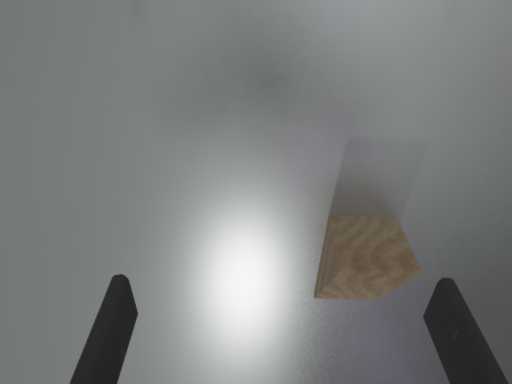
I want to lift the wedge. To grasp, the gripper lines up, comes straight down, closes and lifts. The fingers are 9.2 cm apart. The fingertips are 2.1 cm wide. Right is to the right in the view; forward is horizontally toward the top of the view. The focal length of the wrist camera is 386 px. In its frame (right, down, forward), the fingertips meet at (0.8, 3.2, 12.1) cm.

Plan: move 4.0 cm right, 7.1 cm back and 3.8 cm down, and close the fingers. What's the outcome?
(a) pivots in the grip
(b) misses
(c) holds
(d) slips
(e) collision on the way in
b

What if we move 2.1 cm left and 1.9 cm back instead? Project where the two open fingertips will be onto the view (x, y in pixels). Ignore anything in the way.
(84, 328) and (353, 331)

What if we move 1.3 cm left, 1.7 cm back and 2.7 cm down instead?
(126, 268) and (358, 270)
